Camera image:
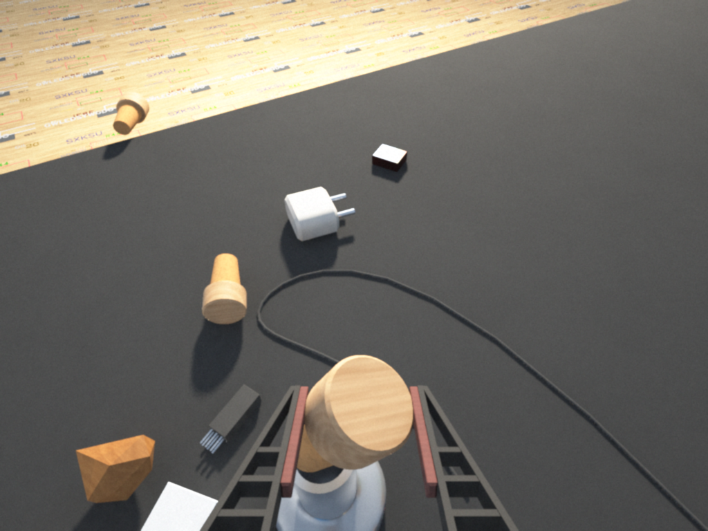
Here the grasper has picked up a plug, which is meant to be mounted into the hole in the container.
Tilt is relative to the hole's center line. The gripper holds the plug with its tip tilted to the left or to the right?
The tip is tilted to the left.
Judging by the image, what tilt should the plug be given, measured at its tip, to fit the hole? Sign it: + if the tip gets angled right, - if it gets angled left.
26°
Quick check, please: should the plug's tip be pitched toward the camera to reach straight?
Yes
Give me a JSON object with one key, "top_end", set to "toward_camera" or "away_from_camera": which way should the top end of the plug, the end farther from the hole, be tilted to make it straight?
{"top_end": "away_from_camera"}
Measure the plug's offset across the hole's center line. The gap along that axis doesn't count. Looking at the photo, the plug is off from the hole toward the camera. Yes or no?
Yes
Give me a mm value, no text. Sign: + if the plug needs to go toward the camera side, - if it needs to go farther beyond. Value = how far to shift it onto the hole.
-3.6
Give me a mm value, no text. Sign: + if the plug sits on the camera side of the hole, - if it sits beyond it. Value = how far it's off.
3.6
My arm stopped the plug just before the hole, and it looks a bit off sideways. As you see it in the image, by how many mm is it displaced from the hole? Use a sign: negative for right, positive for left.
+3.4 mm
